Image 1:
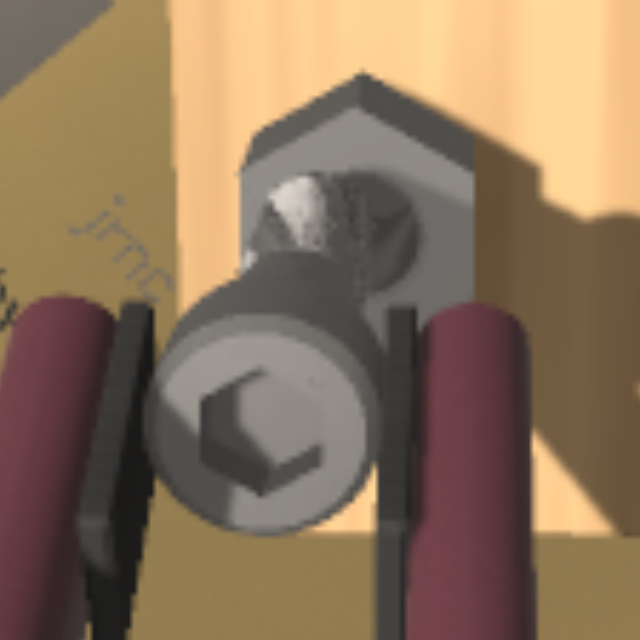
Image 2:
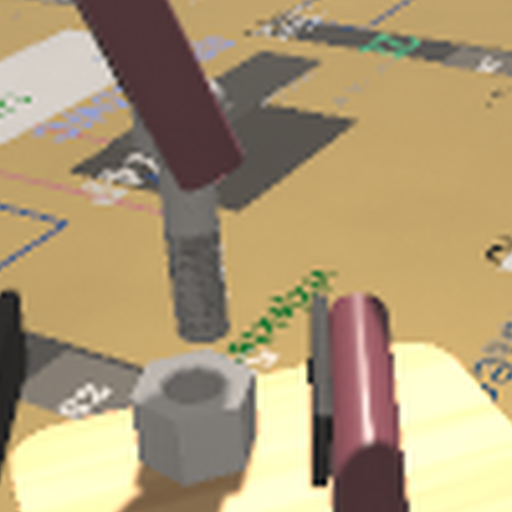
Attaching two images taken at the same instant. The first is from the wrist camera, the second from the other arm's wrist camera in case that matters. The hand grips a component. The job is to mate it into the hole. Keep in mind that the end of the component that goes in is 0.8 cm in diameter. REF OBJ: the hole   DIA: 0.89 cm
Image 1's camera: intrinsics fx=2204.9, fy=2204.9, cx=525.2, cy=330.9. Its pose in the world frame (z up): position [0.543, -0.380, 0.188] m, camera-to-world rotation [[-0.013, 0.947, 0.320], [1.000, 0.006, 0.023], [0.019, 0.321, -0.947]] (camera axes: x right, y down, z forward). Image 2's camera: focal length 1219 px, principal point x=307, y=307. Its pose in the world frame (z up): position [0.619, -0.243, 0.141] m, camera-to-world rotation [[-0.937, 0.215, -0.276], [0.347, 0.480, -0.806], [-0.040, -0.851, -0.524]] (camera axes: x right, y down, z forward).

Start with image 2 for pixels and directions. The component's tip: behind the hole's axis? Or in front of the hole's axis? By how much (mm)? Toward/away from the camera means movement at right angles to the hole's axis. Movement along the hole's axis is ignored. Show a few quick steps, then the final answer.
Image 2: leading end at x=203, y=330, hole at x=193, y=383
Image 1: leading end at x=318, y=226, hole at x=356, y=238
Let g be the gap along the axis, d the offset away from image 2's camera, and s the offset to the right in image 2
s ≈ 2.4 mm
In image 2 it looks 7.6 mm out along the axis: 0.82 g + 0.57 d = 7.6
In image 1 it looks -2.7 mm across the axis (right is positive): -1.0 d + 0.03 s = -2.7
Solving: g = 7.3 mm, d = 2.8 mm
So: Behind, 2.8 mm

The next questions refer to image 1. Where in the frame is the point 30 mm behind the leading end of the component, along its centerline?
x=274, y=383

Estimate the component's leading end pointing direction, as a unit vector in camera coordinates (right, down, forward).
[-0.01, -0.33, 0.94]

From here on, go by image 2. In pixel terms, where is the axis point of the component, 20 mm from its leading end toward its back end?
x=189, y=208

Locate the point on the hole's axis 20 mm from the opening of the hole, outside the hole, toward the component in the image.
x=180, y=266

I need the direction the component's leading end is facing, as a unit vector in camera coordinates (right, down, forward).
[0.05, 0.85, 0.52]

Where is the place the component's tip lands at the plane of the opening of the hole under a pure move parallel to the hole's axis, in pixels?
x=207, y=371

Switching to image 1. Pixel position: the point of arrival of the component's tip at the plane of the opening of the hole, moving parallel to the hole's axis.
x=325, y=198

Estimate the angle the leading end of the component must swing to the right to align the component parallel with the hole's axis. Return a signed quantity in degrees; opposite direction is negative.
0
